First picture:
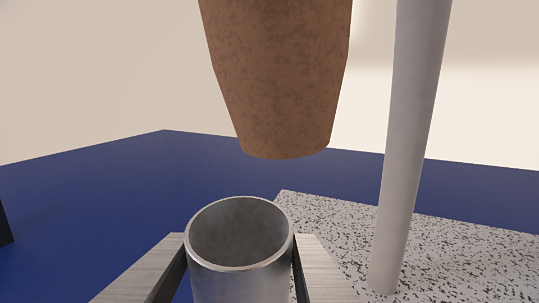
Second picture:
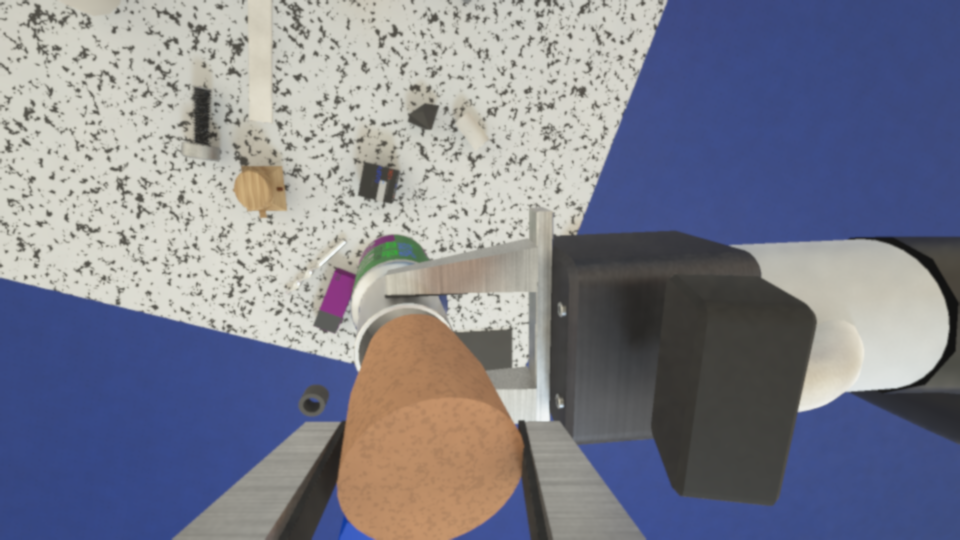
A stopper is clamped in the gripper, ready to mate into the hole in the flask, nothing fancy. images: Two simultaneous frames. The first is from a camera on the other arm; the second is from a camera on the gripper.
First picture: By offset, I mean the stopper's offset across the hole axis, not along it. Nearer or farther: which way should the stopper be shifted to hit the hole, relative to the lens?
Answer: Farther
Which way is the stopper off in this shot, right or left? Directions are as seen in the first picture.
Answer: It's off to the right.
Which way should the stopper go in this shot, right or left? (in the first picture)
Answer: It should go left.
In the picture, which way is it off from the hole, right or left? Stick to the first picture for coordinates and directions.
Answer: right
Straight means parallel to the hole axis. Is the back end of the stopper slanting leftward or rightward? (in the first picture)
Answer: It slants leftward.
